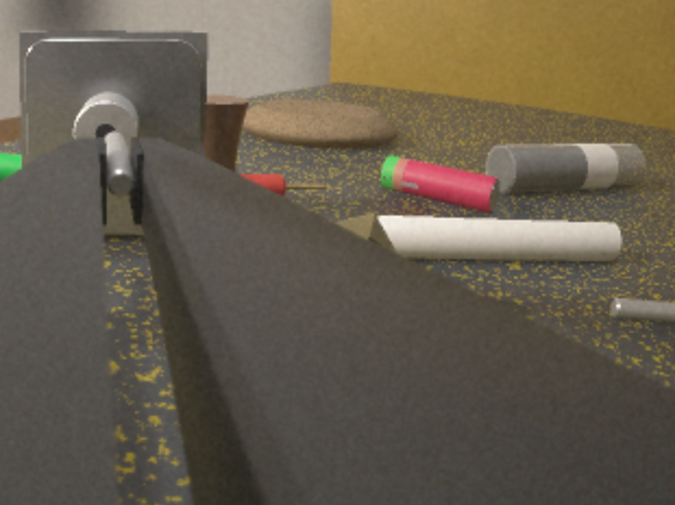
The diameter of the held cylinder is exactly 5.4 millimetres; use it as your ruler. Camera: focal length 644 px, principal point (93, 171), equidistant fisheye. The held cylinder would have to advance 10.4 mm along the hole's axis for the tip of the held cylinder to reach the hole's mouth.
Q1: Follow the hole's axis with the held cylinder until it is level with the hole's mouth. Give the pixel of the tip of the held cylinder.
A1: (115, 134)
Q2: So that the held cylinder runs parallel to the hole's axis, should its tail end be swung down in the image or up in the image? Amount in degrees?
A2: 0°
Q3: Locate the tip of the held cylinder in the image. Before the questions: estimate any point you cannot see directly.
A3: (114, 142)
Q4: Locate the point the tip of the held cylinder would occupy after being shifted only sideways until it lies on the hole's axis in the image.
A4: (103, 141)
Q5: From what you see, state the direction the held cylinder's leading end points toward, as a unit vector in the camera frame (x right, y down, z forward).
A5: [0.00, -0.24, 0.97]
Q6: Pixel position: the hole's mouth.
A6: (105, 134)
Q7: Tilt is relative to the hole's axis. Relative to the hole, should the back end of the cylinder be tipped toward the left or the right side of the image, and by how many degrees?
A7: Toward the left side, 4 degrees
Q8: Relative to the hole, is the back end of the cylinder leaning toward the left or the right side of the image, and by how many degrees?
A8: Toward the right side, 4 degrees
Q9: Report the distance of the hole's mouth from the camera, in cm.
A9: 17.0 cm
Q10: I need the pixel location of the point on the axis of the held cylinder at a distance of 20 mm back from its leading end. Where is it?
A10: (117, 160)
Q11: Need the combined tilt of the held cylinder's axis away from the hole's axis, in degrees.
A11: 4
